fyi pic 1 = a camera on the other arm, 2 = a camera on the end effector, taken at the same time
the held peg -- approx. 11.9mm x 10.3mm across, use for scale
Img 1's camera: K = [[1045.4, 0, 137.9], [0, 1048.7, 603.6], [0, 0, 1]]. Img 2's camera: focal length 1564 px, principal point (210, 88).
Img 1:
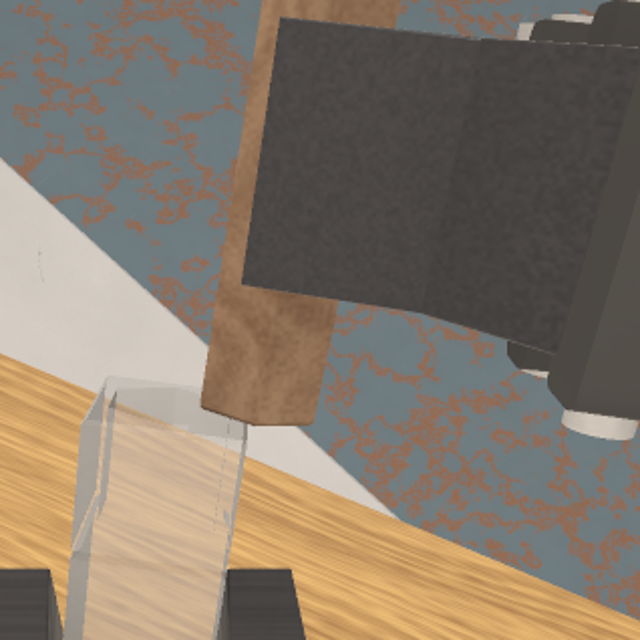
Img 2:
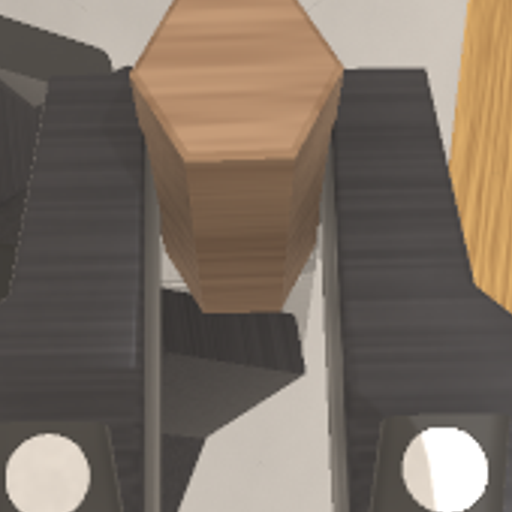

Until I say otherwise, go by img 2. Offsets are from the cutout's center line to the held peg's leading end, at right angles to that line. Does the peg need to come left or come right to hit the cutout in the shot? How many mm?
Left, 2 mm
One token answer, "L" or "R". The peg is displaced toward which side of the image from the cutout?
R
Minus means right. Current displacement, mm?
-2 mm
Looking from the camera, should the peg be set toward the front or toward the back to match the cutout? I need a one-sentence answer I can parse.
It should be set toward the back.
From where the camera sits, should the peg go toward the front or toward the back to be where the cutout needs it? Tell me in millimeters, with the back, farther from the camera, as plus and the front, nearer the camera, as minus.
+8 mm
